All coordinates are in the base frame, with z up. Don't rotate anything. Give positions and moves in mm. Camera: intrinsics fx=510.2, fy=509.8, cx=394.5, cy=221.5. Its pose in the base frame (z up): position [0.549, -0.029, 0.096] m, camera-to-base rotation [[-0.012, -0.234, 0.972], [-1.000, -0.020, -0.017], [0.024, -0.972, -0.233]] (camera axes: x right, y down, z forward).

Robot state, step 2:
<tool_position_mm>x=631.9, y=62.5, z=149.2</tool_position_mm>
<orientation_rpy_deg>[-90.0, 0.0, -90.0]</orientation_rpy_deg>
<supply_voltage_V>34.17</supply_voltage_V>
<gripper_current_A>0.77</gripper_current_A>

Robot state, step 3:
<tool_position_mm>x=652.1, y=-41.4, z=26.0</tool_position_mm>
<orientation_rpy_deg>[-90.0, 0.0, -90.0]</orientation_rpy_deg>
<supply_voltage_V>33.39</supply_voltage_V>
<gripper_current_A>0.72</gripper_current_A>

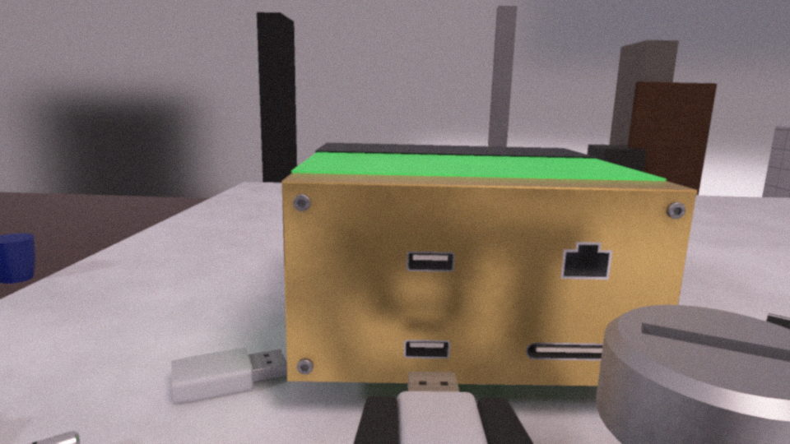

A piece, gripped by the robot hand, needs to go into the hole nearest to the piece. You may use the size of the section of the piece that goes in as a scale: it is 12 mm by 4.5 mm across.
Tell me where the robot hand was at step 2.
x=631.9, y=62.5, z=149.2

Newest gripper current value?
0.72 A

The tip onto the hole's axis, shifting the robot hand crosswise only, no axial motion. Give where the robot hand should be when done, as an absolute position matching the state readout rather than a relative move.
x=652.1, y=-41.5, z=26.1
